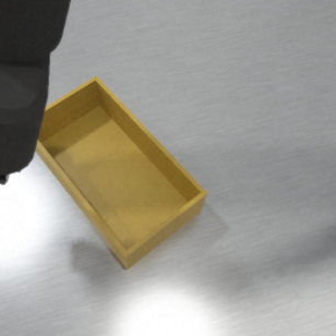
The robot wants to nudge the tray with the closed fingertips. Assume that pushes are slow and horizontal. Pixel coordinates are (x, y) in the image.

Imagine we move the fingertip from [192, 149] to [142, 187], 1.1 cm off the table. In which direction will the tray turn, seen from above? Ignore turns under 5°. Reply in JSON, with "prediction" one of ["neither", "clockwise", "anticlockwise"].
{"prediction": "clockwise"}

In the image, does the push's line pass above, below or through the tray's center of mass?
Below it

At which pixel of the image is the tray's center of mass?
[111, 170]

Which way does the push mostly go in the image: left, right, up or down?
left
